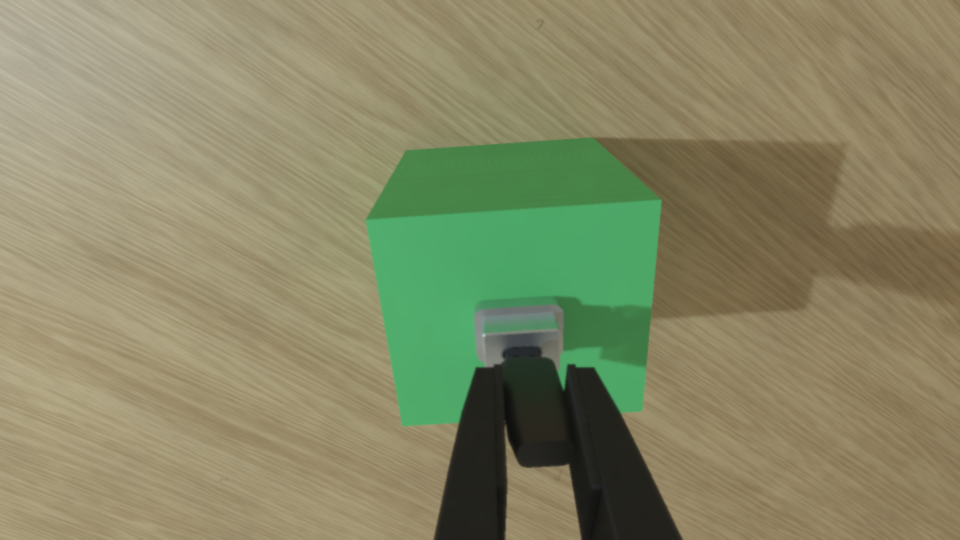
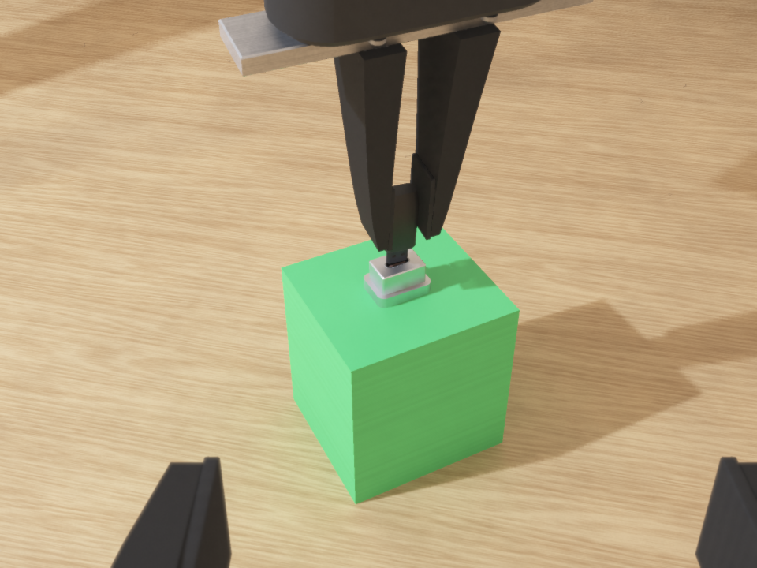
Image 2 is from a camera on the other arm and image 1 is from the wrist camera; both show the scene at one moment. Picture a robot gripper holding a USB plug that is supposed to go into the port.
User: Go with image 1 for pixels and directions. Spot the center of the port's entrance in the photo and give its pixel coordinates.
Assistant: (521, 353)
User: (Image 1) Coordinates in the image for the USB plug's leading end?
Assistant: (522, 352)
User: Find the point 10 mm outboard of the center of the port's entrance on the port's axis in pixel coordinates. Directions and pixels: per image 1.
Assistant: (525, 380)
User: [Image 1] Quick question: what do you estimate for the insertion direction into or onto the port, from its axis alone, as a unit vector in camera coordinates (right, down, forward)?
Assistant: [-0.02, -0.43, 0.90]
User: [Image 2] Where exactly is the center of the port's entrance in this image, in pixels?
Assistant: (397, 262)
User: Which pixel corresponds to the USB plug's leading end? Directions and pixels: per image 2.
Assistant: (396, 260)
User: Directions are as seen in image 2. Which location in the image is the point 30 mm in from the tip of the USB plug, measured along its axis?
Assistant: (401, 191)
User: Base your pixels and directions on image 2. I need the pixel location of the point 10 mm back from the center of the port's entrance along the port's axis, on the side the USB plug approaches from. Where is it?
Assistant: (397, 240)
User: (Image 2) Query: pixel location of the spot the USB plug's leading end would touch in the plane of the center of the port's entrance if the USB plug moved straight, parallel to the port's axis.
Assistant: (396, 261)
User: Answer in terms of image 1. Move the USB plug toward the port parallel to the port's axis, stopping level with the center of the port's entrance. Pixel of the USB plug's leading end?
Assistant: (522, 351)
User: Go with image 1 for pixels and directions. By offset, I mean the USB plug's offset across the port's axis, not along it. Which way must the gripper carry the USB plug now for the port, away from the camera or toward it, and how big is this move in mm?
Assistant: Away from the camera, 0.7 mm.
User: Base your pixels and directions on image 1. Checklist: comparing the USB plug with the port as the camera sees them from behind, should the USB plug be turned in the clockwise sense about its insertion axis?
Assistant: No
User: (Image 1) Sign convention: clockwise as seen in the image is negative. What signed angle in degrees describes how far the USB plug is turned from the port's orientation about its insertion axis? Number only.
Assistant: -4
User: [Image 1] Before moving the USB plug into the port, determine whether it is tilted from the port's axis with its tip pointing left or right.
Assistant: Left
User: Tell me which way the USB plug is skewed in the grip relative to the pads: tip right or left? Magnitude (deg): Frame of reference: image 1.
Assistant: Left, 4°
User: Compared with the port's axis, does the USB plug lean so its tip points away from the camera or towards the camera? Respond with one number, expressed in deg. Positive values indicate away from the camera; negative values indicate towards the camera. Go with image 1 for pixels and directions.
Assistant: -1
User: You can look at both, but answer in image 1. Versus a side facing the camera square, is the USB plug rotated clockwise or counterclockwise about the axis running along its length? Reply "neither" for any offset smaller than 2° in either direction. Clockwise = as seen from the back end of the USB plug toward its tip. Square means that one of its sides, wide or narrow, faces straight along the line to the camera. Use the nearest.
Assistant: Clockwise
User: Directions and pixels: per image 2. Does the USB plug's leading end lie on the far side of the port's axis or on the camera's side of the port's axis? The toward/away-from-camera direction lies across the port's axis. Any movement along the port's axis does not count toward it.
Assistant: Far side
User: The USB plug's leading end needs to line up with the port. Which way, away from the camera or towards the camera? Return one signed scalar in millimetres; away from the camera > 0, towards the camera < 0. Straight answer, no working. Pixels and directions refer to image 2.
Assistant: -0.6
